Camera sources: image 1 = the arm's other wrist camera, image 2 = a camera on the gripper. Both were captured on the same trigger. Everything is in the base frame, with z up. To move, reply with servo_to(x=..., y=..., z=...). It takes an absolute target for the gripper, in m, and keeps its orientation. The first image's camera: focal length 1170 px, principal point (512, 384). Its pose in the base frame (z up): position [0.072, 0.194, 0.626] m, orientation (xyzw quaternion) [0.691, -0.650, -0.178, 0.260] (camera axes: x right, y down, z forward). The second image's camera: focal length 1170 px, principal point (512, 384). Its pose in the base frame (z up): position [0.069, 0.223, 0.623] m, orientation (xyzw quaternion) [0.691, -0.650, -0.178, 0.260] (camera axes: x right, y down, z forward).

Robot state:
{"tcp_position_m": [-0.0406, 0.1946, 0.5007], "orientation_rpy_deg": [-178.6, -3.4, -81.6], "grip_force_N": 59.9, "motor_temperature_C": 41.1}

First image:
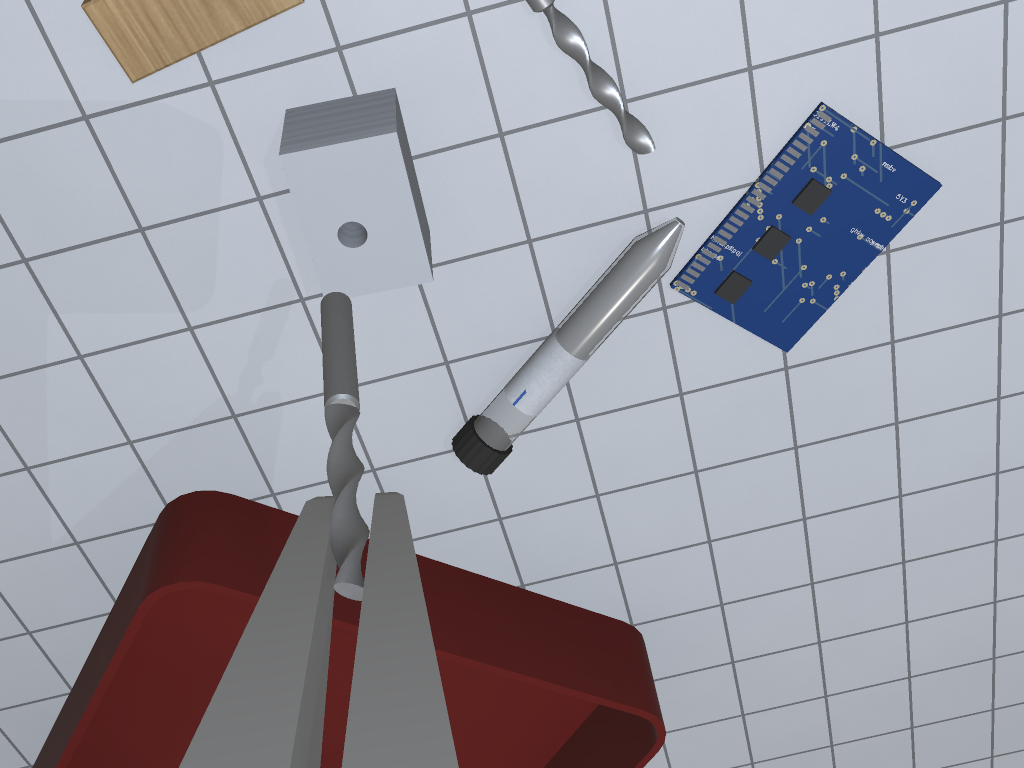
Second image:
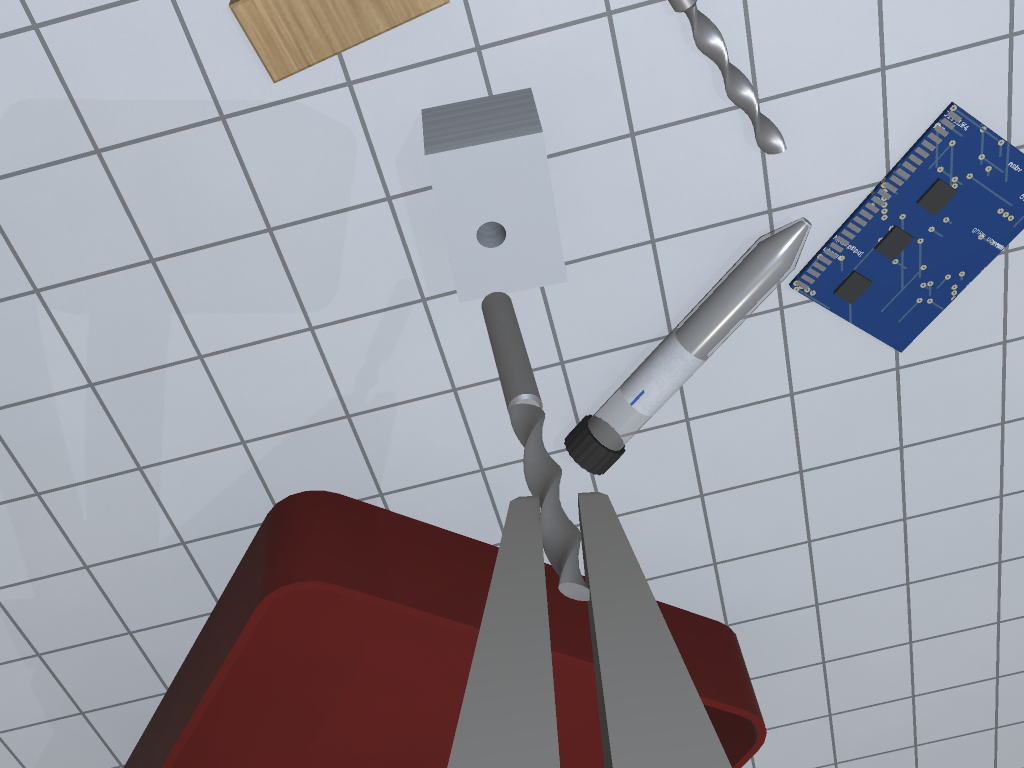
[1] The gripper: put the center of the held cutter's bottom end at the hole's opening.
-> servo_to(x=-0.0464, y=0.1923, z=0.4652)
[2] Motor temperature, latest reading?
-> 41.1 C
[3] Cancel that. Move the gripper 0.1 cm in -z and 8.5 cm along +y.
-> servo_to(x=-0.0406, y=0.2796, z=0.4997)
